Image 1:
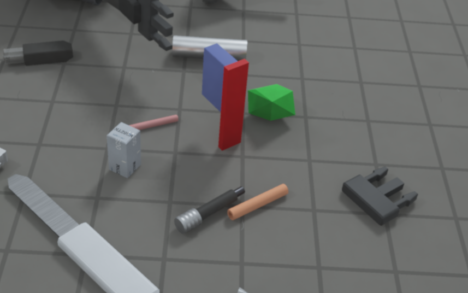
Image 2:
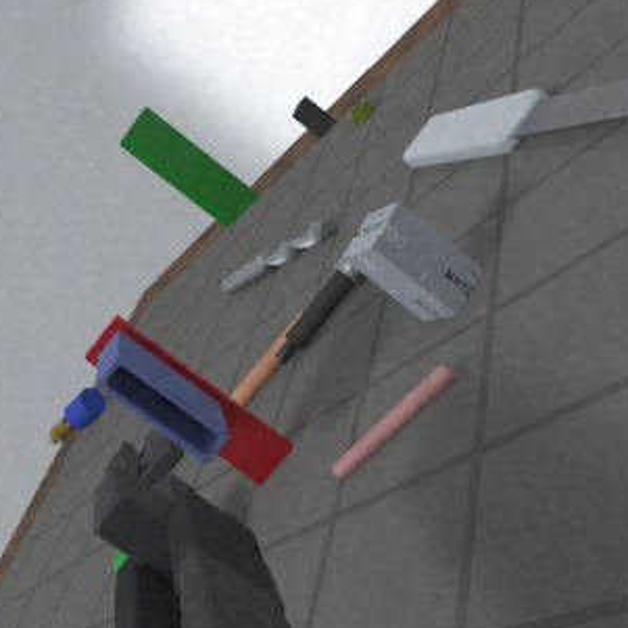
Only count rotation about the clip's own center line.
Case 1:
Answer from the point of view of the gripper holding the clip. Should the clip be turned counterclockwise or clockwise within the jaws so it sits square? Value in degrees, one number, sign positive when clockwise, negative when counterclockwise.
0.0

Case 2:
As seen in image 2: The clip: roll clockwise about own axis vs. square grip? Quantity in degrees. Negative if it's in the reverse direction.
0.0

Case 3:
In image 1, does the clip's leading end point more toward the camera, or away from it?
toward
